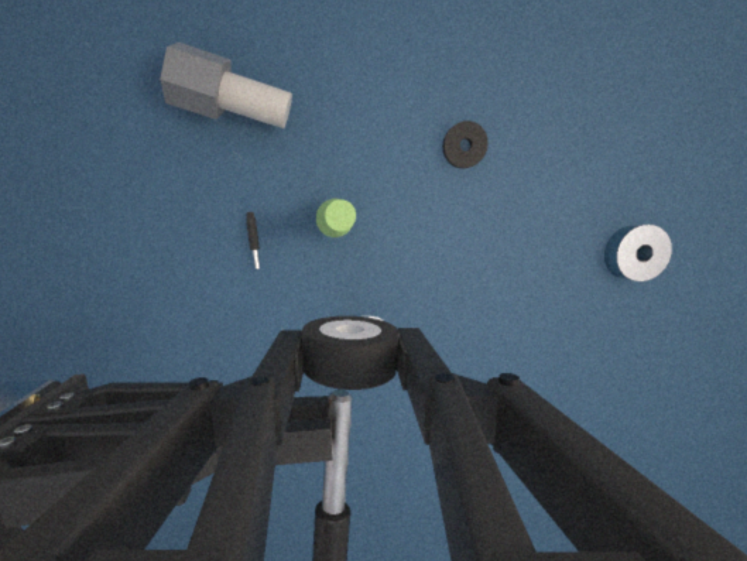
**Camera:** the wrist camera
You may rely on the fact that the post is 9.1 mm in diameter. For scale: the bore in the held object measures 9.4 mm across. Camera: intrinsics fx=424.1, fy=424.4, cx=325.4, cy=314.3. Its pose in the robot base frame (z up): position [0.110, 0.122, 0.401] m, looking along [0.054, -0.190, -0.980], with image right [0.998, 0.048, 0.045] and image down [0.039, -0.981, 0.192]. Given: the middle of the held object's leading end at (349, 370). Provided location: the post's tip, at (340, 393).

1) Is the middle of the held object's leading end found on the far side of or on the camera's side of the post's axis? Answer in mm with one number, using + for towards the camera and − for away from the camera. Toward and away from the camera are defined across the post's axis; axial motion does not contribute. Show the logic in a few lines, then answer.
Leading end at (349, 370), post at (340, 393)
Gap along the axis ≈ 11.8 mm
Pushed straight on, it lands at (346, 401)
Its miss has a component of 7.7 px towards the camera
Scale that way ≈ 1.26 px/mm
Offset = 7.7 / 1.26 = 6.1 mm
Answer: 6.1
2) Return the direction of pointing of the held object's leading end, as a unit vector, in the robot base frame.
[0.04, -1.00, -0.09]
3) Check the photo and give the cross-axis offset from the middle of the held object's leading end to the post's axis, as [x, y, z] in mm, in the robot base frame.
[-1.7, 0.5, -6.4]
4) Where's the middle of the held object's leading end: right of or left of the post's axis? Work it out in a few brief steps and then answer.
Leading end at (349, 370), post at (340, 393)
Gap along the axis ≈ 11.8 mm
Pushed straight on, it lands at (346, 401)
Its miss has a component of 6.7 px right
Scale that way ≈ 2.77 px/mm
Offset = 6.7 / 2.77 = 2.4 mm
Answer: right
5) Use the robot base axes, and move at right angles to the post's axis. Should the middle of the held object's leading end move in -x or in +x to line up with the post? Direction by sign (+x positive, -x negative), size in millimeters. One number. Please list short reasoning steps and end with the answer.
Move right ≈ -2.4 mm, along [0.99, -0.01, 0.11]
Move away from the camera ≈ 6.2 mm, along [0.11, 0.08, -0.99]
x: -2.4 × 0.99 + 6.2 × 0.11 = -1.7 mm
Answer: -1.7
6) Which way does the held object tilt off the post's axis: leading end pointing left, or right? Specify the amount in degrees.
right, 2°
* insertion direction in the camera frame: [-0.05, 0.96, 0.27]
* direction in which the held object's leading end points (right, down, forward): [-0.01, 0.96, 0.27]
